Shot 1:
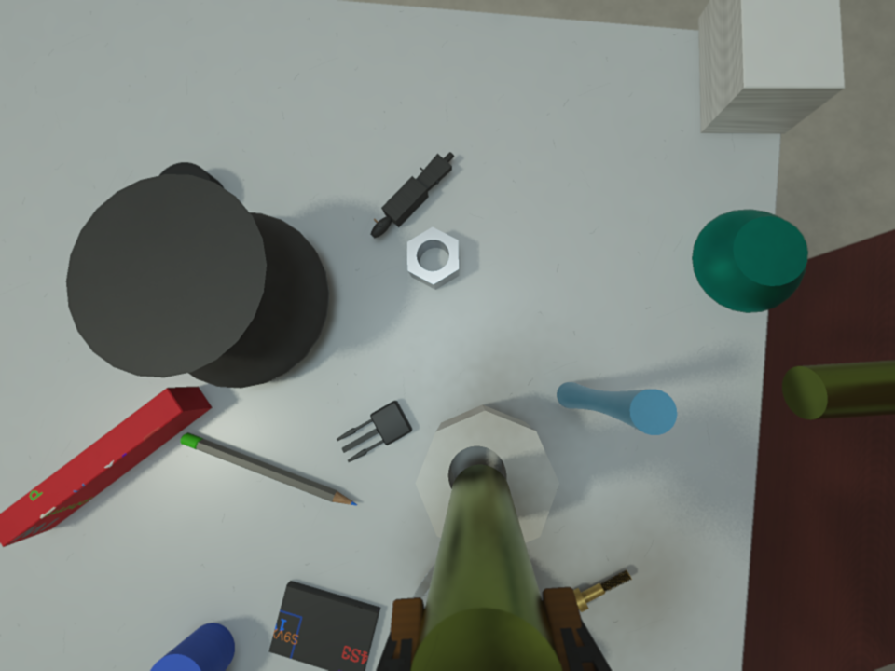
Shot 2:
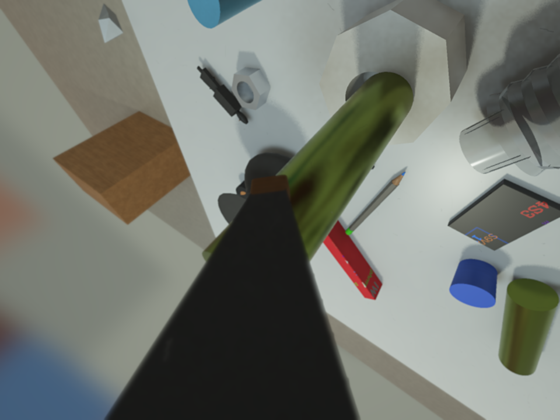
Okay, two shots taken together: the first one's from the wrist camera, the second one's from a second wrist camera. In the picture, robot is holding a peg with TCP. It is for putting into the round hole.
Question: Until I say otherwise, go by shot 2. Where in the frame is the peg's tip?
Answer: (384, 100)
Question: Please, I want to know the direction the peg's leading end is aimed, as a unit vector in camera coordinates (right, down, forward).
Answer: [0.57, -0.67, 0.48]
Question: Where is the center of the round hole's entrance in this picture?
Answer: (369, 99)
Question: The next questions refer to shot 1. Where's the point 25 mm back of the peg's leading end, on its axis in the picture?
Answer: (481, 510)
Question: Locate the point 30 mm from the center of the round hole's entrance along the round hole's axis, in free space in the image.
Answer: (478, 492)
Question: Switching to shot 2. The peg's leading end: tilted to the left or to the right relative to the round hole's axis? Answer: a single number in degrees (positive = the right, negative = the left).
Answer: 0
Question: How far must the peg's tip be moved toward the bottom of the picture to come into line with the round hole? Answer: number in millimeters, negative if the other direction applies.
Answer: 3.0
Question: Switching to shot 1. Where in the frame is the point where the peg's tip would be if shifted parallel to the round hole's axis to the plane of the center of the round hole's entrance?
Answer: (480, 493)
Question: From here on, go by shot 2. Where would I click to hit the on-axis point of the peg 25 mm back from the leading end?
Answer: (366, 122)
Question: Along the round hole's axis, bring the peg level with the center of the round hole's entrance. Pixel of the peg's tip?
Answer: (385, 99)
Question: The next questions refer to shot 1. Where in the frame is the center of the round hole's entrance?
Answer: (477, 475)
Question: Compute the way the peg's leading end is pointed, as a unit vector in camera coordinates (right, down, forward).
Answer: [0.07, 0.10, 0.99]
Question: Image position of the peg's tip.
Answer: (480, 494)
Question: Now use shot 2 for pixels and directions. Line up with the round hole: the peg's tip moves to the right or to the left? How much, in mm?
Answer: 8.9 mm left
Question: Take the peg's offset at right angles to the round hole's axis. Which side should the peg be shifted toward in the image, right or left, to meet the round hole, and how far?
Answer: Left, 8.9 mm
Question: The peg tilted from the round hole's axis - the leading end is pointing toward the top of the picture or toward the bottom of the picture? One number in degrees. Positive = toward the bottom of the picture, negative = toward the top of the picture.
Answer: -1
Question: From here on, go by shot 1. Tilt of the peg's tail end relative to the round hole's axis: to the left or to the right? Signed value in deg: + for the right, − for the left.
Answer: -1
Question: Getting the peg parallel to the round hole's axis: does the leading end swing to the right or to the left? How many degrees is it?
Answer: 1° left
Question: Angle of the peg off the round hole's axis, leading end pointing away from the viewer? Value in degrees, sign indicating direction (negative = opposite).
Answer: 0
